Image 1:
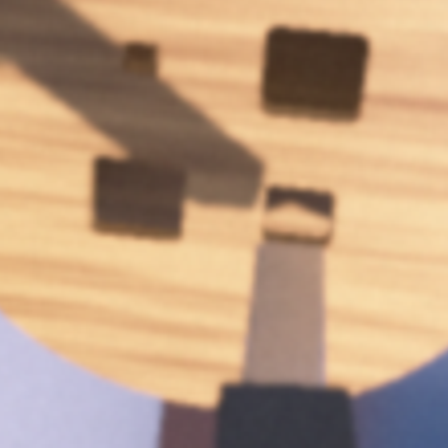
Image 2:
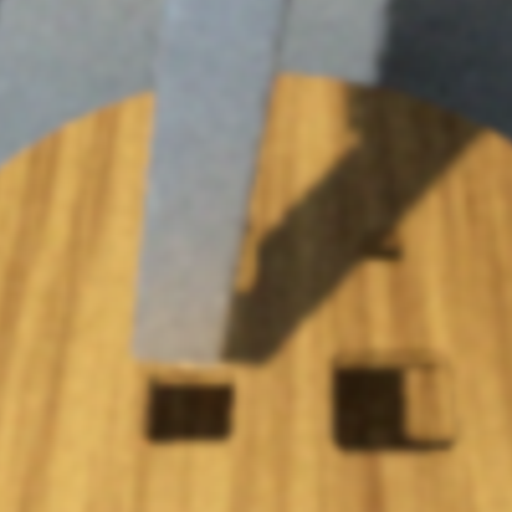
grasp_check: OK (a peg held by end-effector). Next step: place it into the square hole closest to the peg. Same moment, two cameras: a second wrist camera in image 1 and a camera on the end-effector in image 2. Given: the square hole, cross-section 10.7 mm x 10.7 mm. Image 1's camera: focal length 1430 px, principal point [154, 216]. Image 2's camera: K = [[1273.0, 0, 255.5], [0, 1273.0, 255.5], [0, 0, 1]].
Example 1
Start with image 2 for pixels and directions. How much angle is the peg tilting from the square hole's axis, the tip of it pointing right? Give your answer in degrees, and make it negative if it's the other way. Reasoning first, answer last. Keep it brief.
Tip at [177, 327]
30 mm back along its center line: [203, 144]
If it were straight, that would be at [142, 138]
The difference has a component of 59.0 px right
At about 10.46 px/mm, that's 59.0 / 10.46 = 5.6 mm
Its back end leans asin(5.6 / 30) = 11° that way, so its tip points left
Answer: -11
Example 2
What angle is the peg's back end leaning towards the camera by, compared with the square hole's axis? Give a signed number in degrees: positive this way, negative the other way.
3
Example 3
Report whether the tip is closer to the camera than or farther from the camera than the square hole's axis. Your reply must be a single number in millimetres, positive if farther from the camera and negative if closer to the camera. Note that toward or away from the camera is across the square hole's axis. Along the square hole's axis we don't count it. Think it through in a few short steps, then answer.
Image 2: tip at [177, 327], square hole at [190, 403]
Image 1: tip at [288, 275], square hole at [296, 217]
Let g be the gap along the axis, d the offset away from image 2's camera, and s the offset to the right in image 2
s ≈ 0.1 mm
In image 2 it looks 8.6 mm out along the axis: 0.57 g + 0.82 d = 8.6
In image 1 it looks -0.3 mm across the axis (right is positive): -0.98 d - 0.2 s = -0.3
Solving: g = 14.7 mm, d = 0.3 mm
Answer: 0.3
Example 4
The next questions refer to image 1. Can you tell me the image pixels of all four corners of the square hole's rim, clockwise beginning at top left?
[264, 184], [336, 192], [328, 250], [258, 242]
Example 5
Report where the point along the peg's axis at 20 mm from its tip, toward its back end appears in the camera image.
[284, 341]
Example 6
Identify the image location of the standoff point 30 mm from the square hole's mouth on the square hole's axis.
[283, 343]
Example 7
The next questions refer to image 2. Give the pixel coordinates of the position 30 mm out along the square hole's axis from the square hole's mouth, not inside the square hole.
[160, 242]
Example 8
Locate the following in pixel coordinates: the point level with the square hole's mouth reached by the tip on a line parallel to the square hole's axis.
[190, 401]
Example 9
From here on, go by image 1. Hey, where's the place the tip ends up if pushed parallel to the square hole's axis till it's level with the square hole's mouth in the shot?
[295, 217]
